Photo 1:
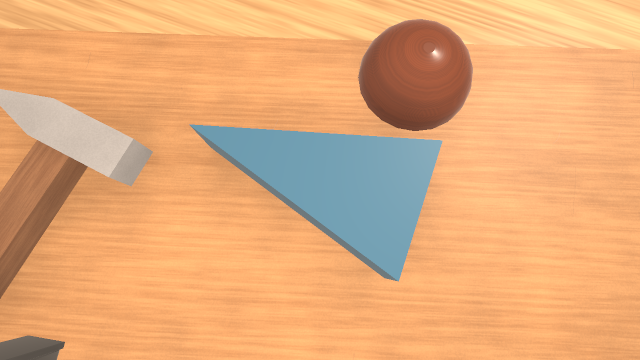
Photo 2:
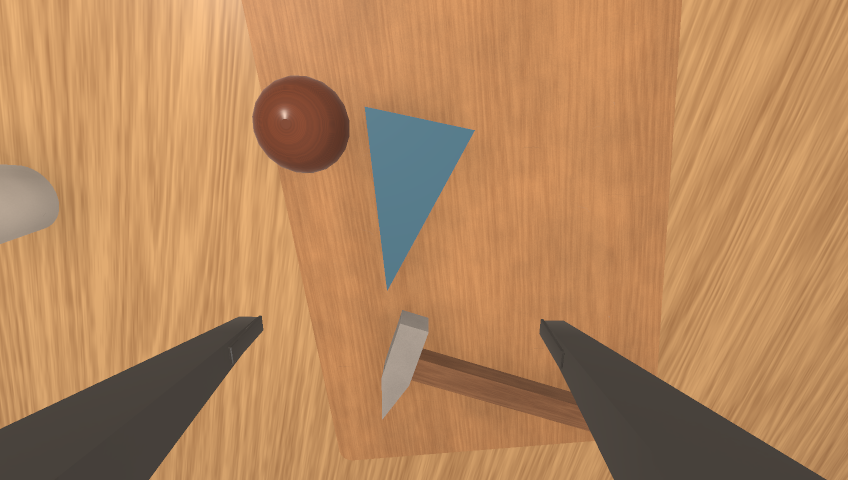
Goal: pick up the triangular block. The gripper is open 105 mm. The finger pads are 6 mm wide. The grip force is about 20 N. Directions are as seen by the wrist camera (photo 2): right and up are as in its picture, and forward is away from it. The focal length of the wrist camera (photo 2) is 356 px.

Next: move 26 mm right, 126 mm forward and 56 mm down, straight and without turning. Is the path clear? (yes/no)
yes
